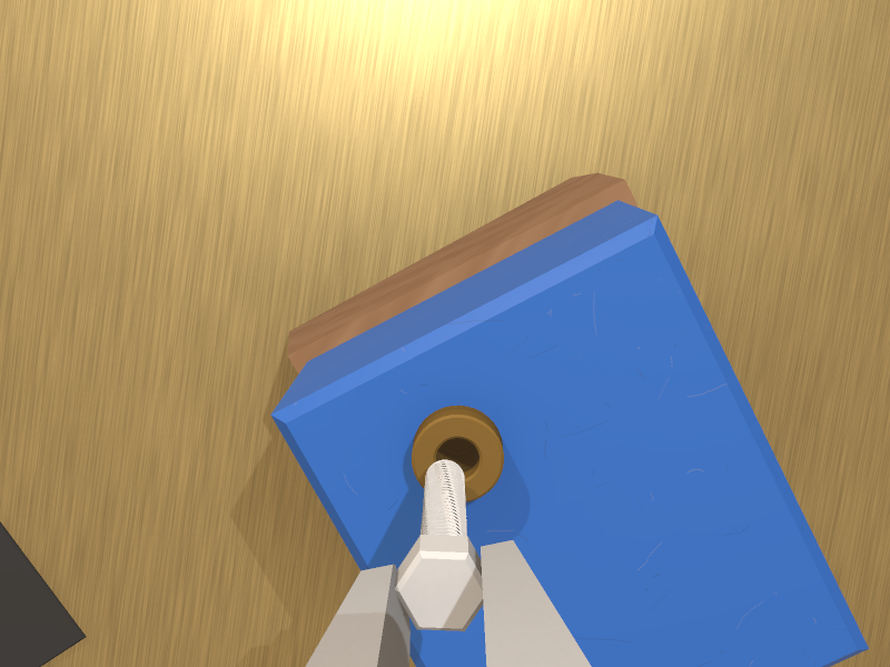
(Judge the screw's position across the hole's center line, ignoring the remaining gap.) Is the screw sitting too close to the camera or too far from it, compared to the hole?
Too far
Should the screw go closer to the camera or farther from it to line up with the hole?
Closer
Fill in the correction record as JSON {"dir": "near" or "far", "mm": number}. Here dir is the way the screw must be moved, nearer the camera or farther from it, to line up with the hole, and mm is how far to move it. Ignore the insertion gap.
{"dir": "near", "mm": 1.9}
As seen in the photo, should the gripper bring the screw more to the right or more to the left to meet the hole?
It should bring it more to the right.
